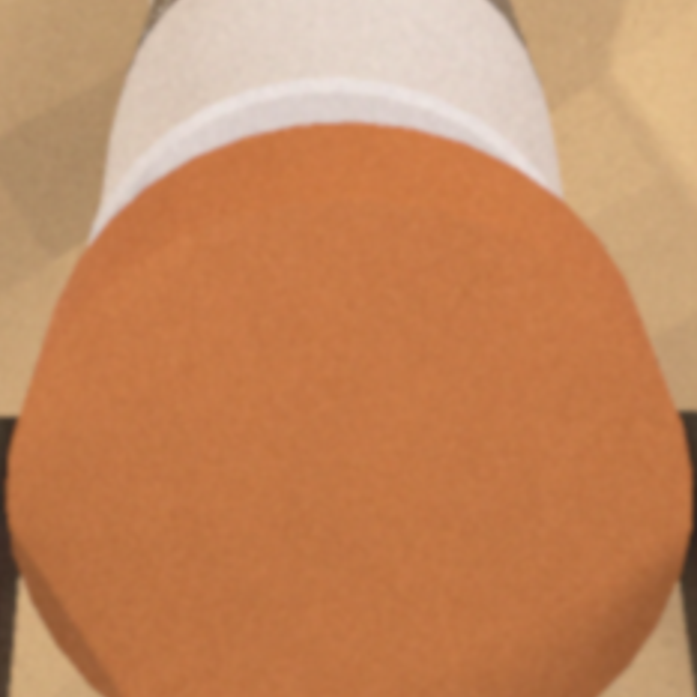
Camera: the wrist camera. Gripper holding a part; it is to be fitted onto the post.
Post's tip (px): x=331, y=324
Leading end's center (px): x=343, y=407
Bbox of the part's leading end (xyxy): [40, 121, 650, 659]
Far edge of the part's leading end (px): x=346, y=660
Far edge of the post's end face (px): x=333, y=534
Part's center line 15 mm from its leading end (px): x=345, y=504
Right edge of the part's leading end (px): x=652, y=406
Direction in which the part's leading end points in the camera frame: [0.05, -0.36, 0.93]
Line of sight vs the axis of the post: 26°
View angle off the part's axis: 29°
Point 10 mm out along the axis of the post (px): x=331, y=375
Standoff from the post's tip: 16 mm
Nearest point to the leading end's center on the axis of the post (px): x=331, y=409
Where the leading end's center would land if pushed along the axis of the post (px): x=342, y=322
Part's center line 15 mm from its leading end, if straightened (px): x=345, y=504
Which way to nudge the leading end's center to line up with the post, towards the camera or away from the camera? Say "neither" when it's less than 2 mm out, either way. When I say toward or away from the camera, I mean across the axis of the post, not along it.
neither
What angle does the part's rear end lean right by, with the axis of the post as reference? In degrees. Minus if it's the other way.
0
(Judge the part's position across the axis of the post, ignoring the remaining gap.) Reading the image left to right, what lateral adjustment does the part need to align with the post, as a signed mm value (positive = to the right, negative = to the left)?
-1 mm
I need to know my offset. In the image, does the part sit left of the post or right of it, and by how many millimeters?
Right of it, 1 mm
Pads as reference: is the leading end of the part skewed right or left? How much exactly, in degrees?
Right, 1°
